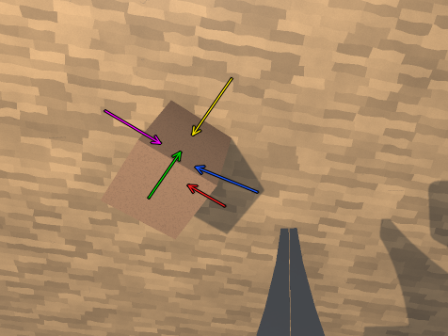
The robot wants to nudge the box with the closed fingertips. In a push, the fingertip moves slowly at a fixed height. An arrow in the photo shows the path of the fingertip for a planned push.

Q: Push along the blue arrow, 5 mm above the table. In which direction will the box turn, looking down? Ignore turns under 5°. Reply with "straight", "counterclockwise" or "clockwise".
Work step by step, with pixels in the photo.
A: The push goes from [257, 192] to [195, 167].
In the photo, it goes mostly left.
The center of mass is at [173, 165]. Projected to the push's height, it's at [183, 146].
The push's line passes below the center of mass.
Pushing left, below the center of mass, turns it clockwise.
Answer: clockwise
